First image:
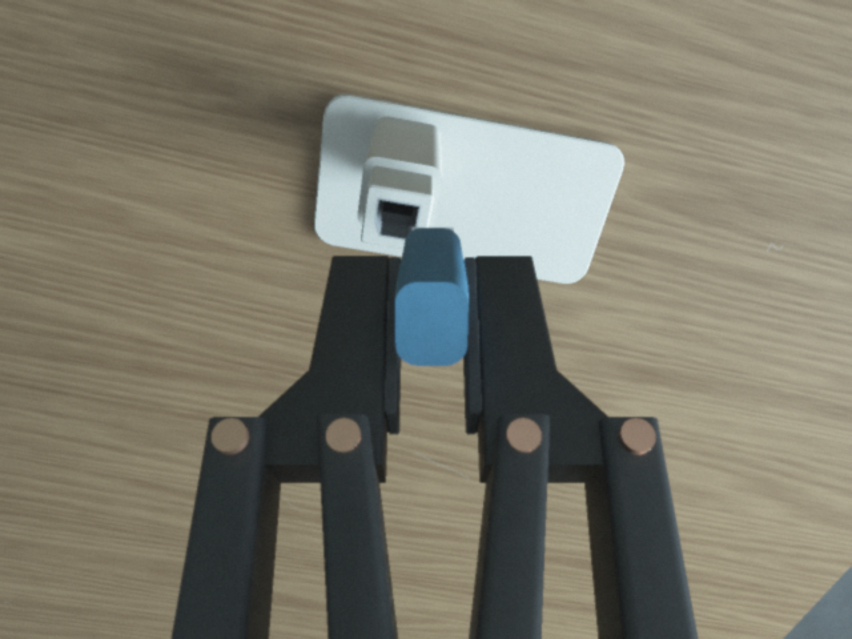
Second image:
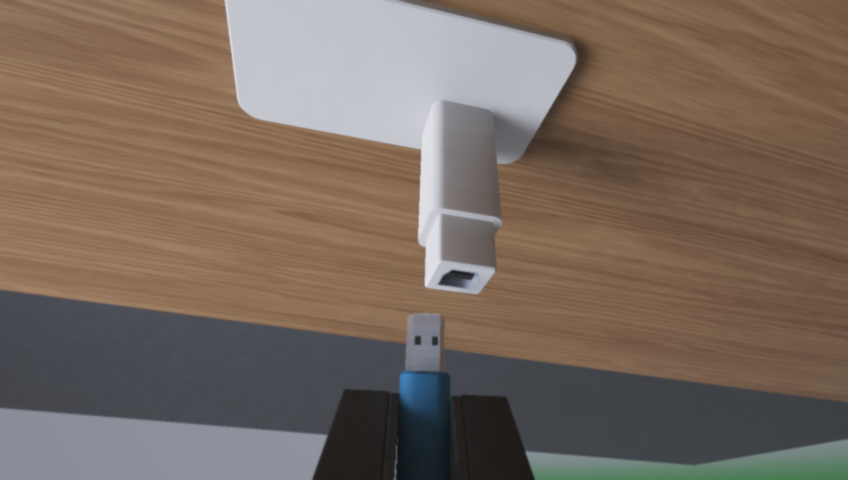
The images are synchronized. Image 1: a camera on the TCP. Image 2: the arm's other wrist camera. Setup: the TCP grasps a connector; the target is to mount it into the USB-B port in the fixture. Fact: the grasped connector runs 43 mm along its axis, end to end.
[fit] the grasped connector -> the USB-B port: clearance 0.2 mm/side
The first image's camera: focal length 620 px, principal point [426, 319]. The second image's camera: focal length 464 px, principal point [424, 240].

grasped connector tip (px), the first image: [432, 245]
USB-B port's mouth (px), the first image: [396, 220]
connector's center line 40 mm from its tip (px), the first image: [431, 317]
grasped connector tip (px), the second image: [426, 317]
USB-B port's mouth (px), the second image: [459, 279]
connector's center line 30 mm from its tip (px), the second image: [422, 471]
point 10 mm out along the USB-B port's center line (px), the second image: [460, 319]
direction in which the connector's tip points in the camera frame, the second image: [0.03, -0.92, 0.39]
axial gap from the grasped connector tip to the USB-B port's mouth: 10 mm
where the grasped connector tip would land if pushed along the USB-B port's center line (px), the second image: [427, 275]
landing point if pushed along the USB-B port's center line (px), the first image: [432, 224]

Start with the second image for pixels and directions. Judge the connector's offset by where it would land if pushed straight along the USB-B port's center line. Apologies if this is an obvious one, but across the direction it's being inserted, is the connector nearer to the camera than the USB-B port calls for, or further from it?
nearer

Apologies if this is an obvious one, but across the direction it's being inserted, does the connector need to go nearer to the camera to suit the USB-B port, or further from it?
further

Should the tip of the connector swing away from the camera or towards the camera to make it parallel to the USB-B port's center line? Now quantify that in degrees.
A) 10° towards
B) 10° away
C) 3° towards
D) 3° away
B

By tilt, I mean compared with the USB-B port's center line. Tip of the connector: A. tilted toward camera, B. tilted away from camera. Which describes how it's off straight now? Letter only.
A

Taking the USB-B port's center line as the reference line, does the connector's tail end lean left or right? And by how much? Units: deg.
left, 1°

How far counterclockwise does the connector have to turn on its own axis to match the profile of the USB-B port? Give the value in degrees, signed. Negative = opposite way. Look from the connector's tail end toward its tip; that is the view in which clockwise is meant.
-10

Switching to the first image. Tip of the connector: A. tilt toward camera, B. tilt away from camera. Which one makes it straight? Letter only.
A

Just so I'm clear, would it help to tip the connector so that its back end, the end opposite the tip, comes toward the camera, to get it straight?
No

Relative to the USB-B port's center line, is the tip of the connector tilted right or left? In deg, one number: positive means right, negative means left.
+1

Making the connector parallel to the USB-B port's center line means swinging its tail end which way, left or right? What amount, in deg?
right, 1°
